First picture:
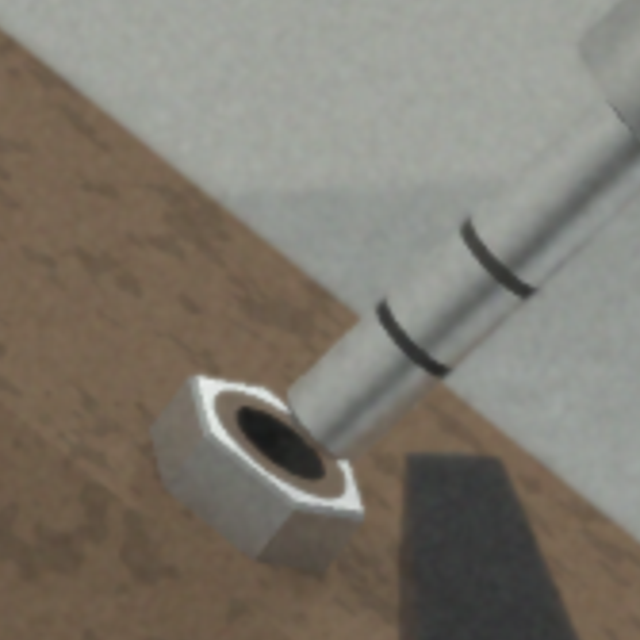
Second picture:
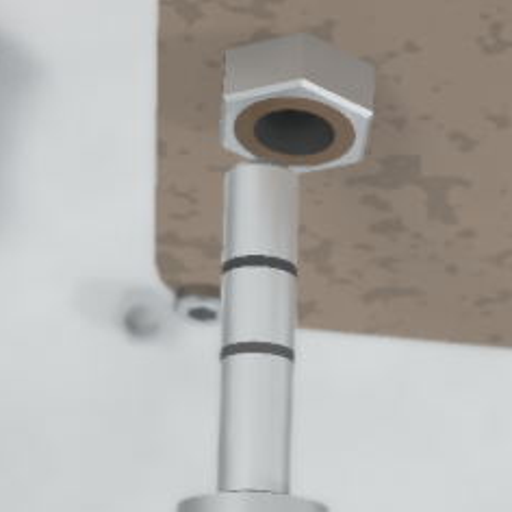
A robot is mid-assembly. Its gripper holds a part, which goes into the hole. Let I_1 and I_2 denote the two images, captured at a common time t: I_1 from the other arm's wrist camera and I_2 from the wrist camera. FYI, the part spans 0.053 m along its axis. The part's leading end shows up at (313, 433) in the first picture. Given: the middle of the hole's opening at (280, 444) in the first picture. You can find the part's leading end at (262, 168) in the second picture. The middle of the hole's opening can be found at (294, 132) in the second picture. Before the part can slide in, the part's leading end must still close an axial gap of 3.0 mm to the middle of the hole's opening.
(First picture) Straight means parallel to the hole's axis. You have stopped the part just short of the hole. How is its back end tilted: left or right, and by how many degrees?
Right, 8.3°
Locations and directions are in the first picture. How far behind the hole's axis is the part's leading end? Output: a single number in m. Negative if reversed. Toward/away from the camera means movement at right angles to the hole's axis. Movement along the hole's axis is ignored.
-0.0026
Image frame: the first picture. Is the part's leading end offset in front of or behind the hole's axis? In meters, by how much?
in front, 0.0026 m
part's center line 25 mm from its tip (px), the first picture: (593, 168)
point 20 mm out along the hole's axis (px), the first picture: (461, 207)
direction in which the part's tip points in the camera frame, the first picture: [-0.67, 0.64, 0.37]
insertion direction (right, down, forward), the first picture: [-0.55, 0.73, 0.40]
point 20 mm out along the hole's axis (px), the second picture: (282, 343)
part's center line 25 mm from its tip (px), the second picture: (255, 451)
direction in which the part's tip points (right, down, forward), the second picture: [0.01, -0.99, 0.17]
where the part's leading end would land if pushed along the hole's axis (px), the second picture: (264, 139)
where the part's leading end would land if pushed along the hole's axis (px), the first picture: (287, 468)
